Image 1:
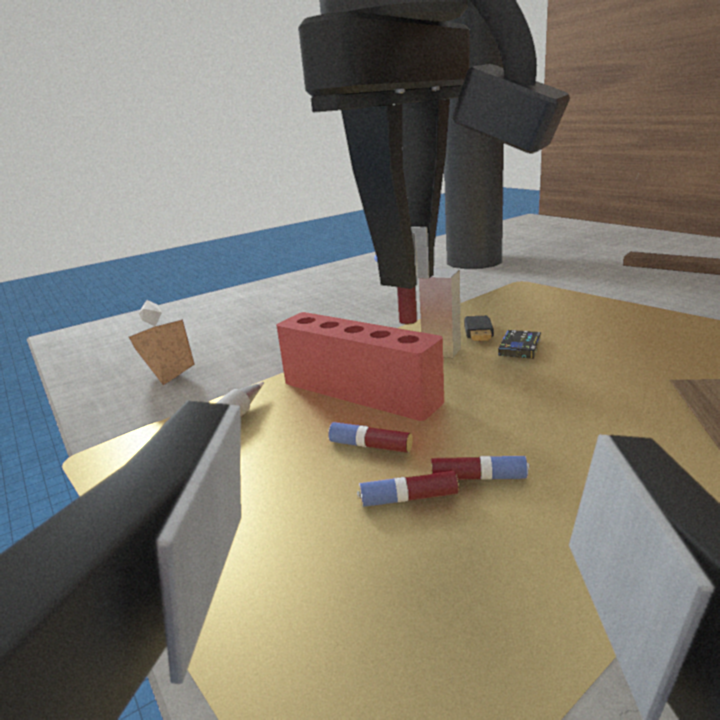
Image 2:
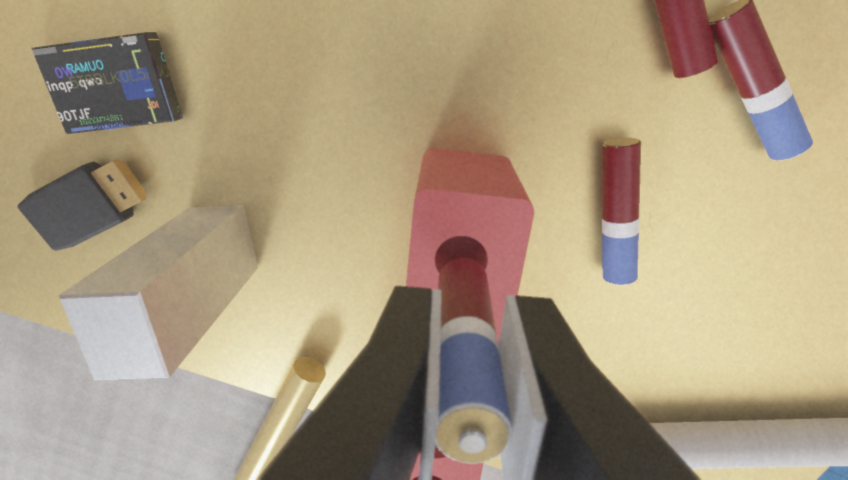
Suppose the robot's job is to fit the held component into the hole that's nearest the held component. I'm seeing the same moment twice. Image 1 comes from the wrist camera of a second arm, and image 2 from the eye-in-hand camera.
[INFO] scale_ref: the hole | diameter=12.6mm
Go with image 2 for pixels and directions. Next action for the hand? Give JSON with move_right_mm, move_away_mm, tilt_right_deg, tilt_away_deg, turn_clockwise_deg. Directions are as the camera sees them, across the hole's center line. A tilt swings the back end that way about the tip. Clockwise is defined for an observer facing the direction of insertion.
{"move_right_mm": -0.1, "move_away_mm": 0.6, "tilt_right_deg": 0, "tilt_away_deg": 0, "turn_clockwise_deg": 0}

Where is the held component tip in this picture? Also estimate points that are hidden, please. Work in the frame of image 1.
(408,321)

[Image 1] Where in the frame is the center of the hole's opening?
(408,339)

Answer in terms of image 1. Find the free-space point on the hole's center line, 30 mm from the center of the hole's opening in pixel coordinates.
(405,288)

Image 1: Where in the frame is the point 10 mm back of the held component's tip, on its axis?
(407,304)

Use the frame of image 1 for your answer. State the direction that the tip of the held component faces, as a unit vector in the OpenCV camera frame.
[0.09, 0.91, 0.41]

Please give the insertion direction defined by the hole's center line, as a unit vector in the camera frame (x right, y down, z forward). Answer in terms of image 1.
[0.09, 0.91, 0.41]

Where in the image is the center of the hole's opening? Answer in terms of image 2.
(461,260)

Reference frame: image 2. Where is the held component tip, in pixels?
(462,279)

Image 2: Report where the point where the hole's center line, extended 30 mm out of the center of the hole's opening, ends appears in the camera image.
(465,332)

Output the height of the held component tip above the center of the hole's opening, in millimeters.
11 mm

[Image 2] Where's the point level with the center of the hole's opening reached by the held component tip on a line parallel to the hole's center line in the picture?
(461,258)

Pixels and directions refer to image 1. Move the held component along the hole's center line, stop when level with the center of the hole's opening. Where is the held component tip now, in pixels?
(409,339)
